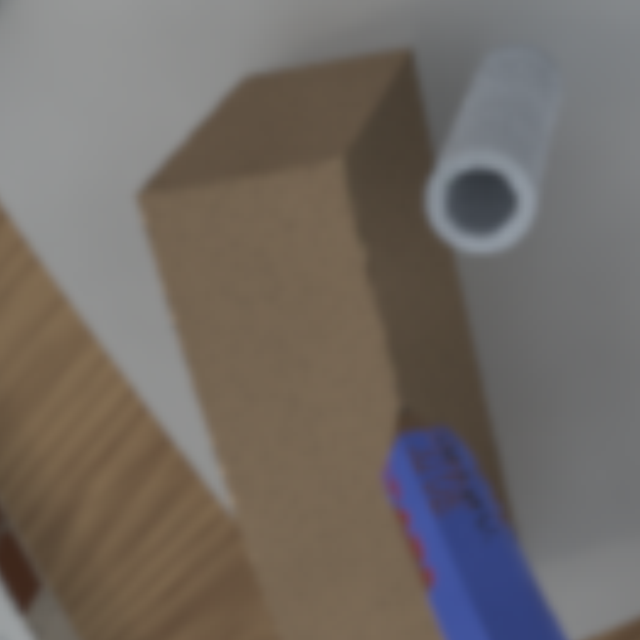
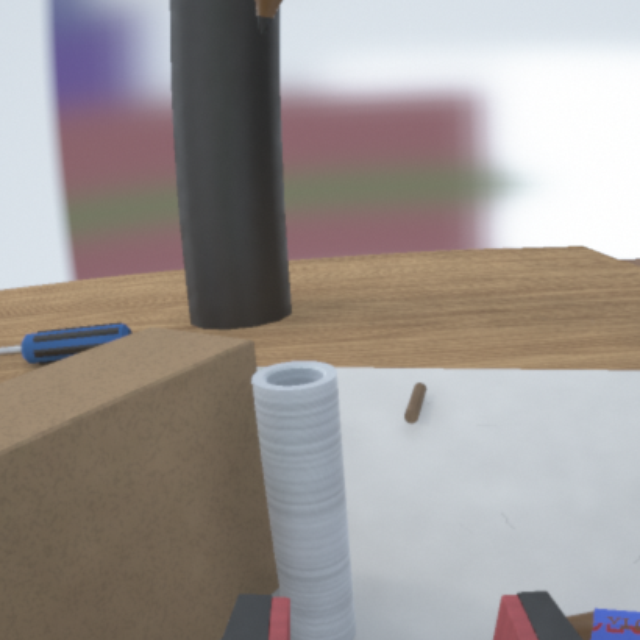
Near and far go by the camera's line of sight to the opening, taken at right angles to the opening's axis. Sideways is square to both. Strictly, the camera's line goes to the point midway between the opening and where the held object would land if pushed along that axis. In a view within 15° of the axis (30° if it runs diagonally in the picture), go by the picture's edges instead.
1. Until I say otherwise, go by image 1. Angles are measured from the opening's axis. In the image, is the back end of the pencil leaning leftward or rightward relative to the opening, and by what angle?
Rightward, 19.2°
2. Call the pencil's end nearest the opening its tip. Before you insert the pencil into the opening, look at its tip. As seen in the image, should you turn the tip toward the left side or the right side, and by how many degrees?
The right side, 19.2 degrees
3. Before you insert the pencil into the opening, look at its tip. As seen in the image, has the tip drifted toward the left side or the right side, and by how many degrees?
The left side, 19.2 degrees
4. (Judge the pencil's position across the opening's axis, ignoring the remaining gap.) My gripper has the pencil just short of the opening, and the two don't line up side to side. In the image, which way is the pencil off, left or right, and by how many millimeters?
Left, 1.5 mm
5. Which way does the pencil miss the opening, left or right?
left
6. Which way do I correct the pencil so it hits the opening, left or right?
right
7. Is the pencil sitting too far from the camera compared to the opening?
Yes
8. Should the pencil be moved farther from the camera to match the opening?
No
